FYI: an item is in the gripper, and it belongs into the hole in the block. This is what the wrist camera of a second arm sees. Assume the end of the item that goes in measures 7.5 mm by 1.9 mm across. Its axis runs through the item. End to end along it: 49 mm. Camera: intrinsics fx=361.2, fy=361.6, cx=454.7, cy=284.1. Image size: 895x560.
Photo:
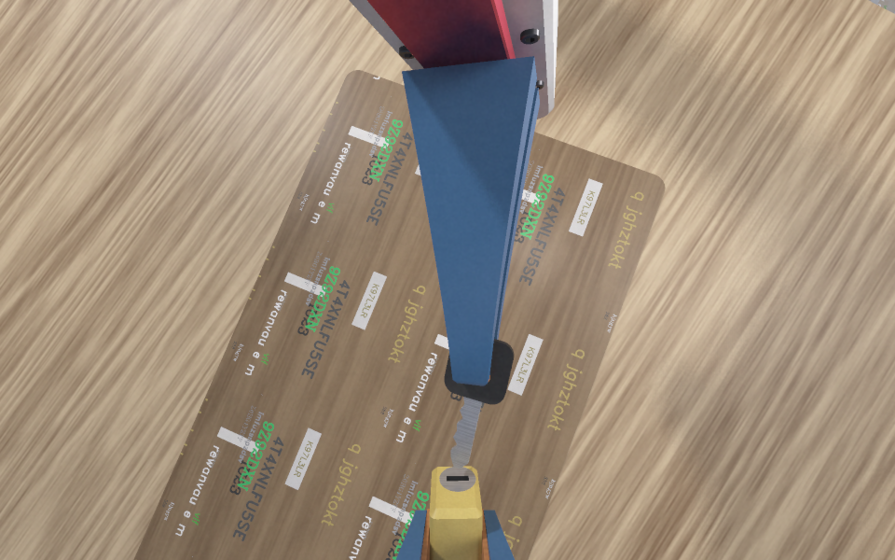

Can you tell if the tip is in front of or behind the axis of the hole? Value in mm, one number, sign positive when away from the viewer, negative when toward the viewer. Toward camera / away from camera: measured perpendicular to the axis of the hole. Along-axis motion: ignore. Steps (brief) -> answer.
Tip at [457, 466], hole at [457, 478]
Gap along the axis ≈ 4.8 mm
Pushed straight in, it lands at [457, 478]
Its miss has a component of 0.4 px away from the viewer
Scale that way ≈ 1.87 px/mm
Offset = 0.4 / 1.87 = 0.2 mm
=> 0.2
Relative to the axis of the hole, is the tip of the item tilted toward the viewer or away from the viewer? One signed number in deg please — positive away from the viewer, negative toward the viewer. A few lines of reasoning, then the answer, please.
If it were straight, the item would be seen about 54° from end-on
It's seen about 58° from end-on
Its rear end leans 58 - 54 = 4° away from the viewer, so its tip points toward the viewer
=> -4
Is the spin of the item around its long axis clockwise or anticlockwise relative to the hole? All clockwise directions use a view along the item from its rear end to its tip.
Clockwise
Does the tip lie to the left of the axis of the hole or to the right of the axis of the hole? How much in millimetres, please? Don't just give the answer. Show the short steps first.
Tip at [457, 466], hole at [457, 478]
Gap along the axis ≈ 4.8 mm
Pushed straight in, it lands at [457, 478]
Its miss has a component of 0.4 px to the left
Scale that way ≈ 2.71 px/mm
Offset = 0.4 / 2.71 = 0.1 mm
=> Left, 0.1 mm
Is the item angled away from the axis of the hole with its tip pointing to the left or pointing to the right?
Left
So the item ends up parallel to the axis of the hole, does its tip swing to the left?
No
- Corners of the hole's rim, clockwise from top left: [446, 476], [468, 475], [468, 480], [446, 481]
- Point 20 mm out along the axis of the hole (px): [457, 428]
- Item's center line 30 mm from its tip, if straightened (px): [457, 389]
